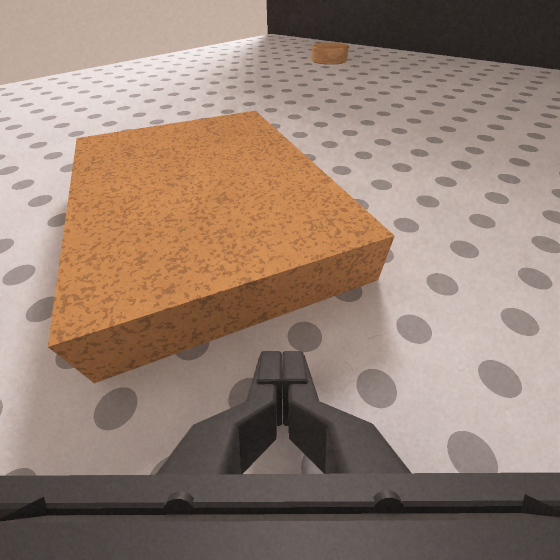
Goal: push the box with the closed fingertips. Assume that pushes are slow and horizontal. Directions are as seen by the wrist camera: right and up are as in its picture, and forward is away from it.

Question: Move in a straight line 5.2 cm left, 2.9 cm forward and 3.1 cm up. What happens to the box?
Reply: It slides, and turns clockwise by about 15° (seen from above).

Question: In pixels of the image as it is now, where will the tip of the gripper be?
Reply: [172, 285]

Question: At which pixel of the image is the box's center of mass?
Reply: [203, 197]

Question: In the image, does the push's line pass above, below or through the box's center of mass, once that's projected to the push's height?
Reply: Below it
